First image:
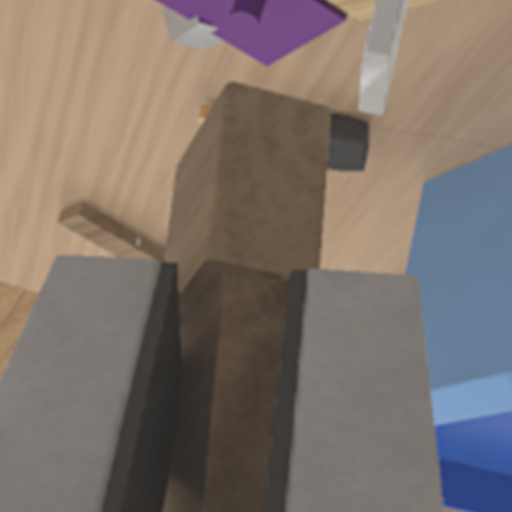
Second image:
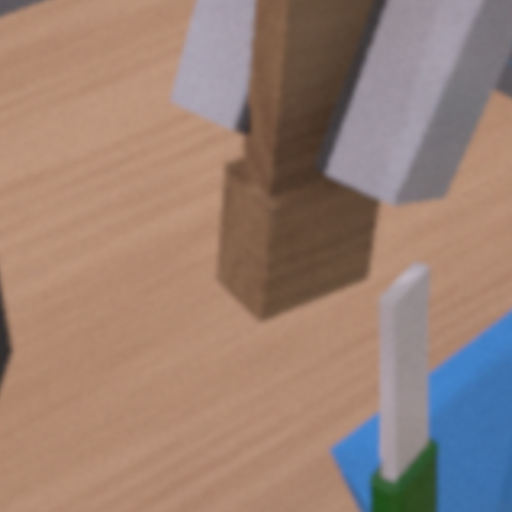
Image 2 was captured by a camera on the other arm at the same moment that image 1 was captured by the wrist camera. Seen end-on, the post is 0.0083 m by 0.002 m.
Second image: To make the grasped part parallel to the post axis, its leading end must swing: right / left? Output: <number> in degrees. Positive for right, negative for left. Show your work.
Leading end at [293, 279]
30 mm back along its center line: [319, 46]
If it were straight, that would be at [280, 34]
The difference has a component of 39.1 px right
At about 10.16 px/mm, that's 39.1 / 10.16 = 3.8 mm
Its back end leans asin(3.8 / 30) = 7° that way, so its leading end points left
Final answer: 7
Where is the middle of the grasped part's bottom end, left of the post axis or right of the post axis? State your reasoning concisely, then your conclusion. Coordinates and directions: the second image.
Leading end at [293, 279], post at [404, 282]
Gap along the axis ≈ 2.0 mm
Pushed straight on, it lands at [293, 294]
Its miss has a component of 110.8 px left
Scale that way ≈ 8.98 px/mm
Offset = 110.8 / 8.98 = 12.3 mm
Final answer: left
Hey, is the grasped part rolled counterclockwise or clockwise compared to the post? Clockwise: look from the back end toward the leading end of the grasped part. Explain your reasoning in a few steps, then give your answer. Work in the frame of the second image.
Across its leading end, its midline runs from [236, 301] to [347, 258]
Matched to the post, that would run from [254, 314] to [329, 246]
So it's rolled about 21° clockwise
Final answer: clockwise
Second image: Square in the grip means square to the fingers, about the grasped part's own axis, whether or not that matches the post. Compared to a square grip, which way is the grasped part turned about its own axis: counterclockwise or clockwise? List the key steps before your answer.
Across its leading end, its midline runs from [236, 301] to [347, 258]
Square in the fingers, that would run from [254, 314] to [329, 246]
So it's rolled about 21° clockwise
Final answer: clockwise
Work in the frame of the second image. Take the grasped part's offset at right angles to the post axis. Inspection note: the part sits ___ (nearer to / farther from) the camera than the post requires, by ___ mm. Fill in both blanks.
Nearer to, 1.7 mm
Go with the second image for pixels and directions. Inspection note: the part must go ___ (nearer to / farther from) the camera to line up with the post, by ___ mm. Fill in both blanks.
Farther from, 1.7 mm
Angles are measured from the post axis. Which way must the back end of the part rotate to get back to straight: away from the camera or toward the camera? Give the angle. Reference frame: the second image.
Away from the camera, 4°
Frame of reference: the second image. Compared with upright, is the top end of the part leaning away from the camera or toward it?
toward
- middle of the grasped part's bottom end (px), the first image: [250, 137]
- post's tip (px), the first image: [373, 84]
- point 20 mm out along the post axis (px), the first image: [318, 318]
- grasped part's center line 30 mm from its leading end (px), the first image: [214, 490]
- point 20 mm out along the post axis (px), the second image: [404, 127]
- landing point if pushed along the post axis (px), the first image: [255, 117]
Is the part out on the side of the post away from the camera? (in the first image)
Yes
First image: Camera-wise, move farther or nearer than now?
Nearer
